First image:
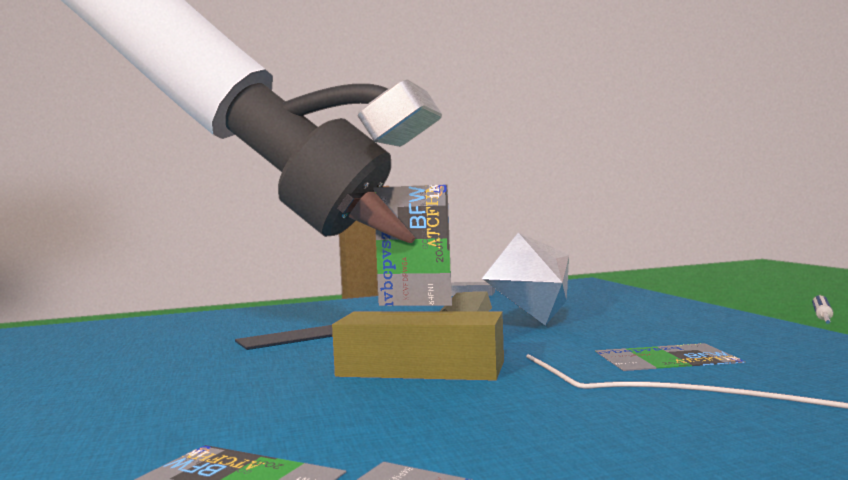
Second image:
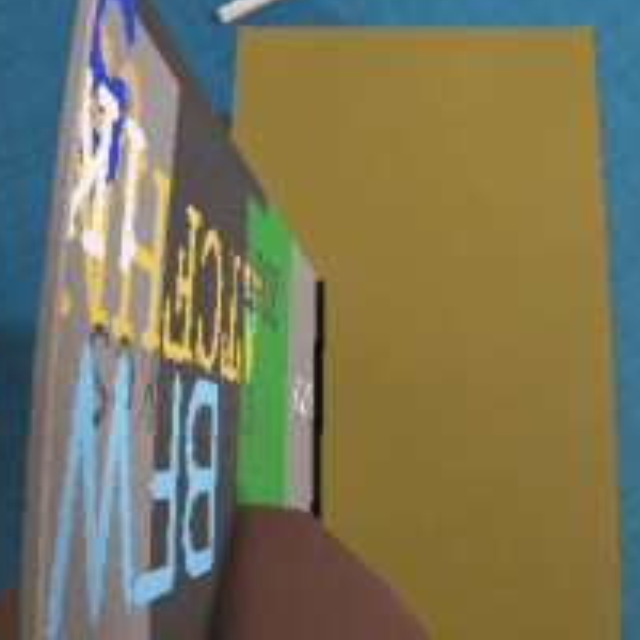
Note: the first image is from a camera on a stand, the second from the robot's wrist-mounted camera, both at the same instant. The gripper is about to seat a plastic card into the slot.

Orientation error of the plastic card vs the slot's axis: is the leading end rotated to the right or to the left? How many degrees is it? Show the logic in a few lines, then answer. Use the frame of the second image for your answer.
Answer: Leading end at (307, 503)
50 mm back along its center line: (223, 541)
If it were straight, that would be at (232, 541)
The difference has a component of 8.3 px to the left
At about 15.02 px/mm, that's 8.3 / 15.02 = 0.6 mm
Its back end leans asin(0.6 / 50) = 1° that way, so its leading end points to the right
Answer: 1 deg right
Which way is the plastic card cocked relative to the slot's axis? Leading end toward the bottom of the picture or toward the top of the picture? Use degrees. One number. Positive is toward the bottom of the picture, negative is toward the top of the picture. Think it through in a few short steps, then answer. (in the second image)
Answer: Leading end at (307, 503)
50 mm back along its center line: (223, 541)
If it were straight, that would be at (232, 541)
The difference has a component of 0.3 px toward the bottom of the picture
At about 14.17 px/mm, that's 0.3 / 14.17 = 0.0 mm
Its back end leans asin(0.0 / 50) = 0° that way
Answer: 0
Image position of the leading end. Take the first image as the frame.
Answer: (415, 305)
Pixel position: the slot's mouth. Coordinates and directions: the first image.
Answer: (415, 314)
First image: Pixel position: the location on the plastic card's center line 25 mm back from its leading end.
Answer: (413, 271)
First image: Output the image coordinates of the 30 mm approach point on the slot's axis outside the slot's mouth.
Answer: (413, 273)
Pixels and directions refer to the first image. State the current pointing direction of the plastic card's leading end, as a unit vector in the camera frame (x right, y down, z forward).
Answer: [0.04, 1.00, 0.07]
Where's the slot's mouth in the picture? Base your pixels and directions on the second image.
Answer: (312, 500)
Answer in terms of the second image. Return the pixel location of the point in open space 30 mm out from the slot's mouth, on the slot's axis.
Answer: (281, 516)
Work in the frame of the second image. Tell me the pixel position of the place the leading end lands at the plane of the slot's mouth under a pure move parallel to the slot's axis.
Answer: (312, 500)
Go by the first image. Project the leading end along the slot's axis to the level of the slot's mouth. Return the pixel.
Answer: (415, 314)
